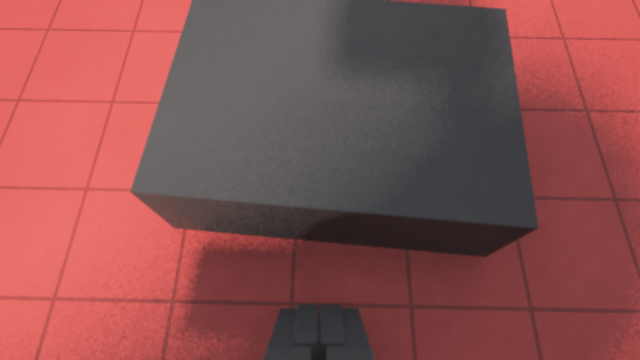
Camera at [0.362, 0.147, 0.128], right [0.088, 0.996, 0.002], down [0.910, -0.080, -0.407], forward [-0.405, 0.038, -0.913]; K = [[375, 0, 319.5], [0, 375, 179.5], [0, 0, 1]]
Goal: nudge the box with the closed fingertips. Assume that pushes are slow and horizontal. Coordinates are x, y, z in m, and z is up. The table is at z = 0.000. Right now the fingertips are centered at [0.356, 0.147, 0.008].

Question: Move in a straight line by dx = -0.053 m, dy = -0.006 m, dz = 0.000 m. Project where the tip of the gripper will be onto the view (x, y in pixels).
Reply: [288, 166]

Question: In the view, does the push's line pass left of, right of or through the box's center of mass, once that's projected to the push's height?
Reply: Left of it

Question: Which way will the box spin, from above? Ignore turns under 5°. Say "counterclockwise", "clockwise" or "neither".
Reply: clockwise

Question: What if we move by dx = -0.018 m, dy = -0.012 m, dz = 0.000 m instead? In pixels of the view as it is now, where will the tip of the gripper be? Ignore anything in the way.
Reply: [276, 268]

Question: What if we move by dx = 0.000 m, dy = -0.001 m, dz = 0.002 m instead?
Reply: [316, 323]
